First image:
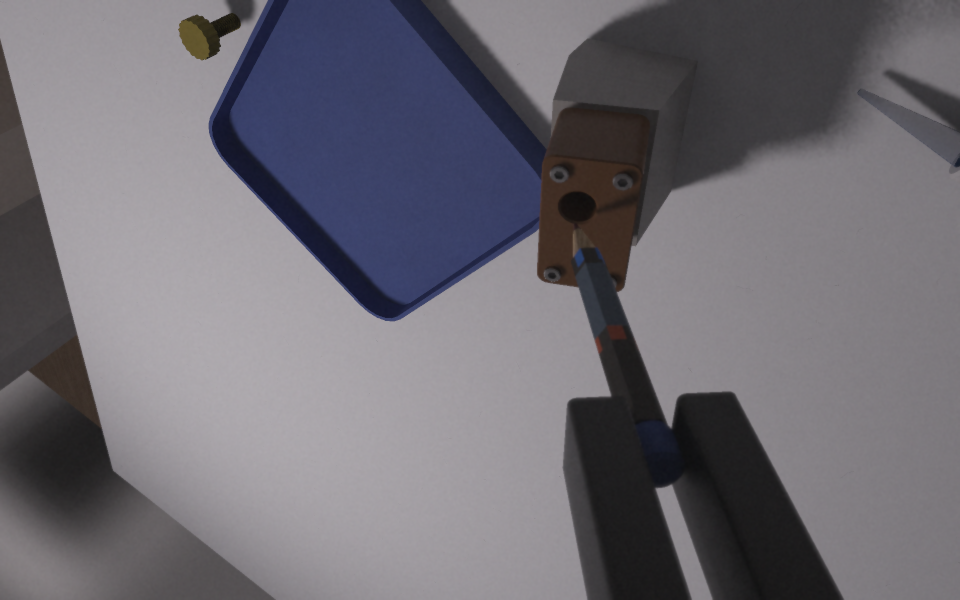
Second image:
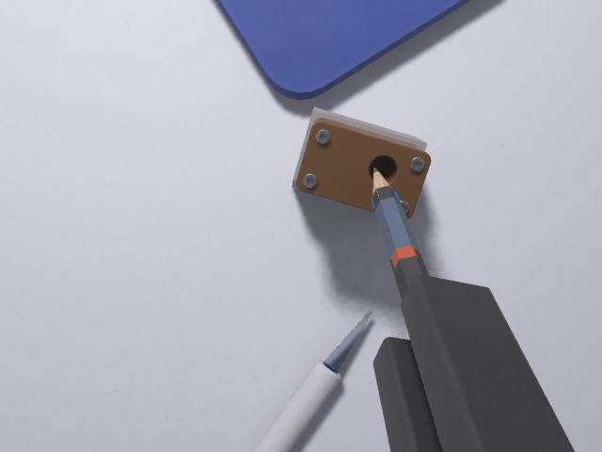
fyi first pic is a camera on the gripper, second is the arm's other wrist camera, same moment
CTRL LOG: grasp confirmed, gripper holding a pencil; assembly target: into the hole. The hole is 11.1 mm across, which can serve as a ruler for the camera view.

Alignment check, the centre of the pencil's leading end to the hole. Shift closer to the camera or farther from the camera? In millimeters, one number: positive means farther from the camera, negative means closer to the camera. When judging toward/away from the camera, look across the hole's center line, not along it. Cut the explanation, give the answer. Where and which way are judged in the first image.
-3.9

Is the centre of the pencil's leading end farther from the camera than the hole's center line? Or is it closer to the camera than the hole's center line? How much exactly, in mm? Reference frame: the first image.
3.9 mm farther

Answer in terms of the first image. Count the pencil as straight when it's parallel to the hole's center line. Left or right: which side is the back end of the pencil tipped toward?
Right

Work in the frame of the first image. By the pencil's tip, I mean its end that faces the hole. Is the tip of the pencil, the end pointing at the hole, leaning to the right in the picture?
No

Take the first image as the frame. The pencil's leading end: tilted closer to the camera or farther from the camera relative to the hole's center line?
farther

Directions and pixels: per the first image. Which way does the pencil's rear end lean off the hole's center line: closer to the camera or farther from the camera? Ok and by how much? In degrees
12.3° closer
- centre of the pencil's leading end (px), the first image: (575, 224)
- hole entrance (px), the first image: (578, 207)
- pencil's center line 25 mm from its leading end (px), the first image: (589, 265)
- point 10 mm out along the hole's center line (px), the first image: (573, 227)
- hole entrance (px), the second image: (383, 170)
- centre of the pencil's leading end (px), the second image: (374, 168)
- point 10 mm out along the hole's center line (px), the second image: (385, 174)
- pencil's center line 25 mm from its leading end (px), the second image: (385, 200)
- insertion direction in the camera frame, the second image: [0.05, -0.25, 0.97]
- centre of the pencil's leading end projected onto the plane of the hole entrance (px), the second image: (374, 167)
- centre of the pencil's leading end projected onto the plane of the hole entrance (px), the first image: (576, 218)
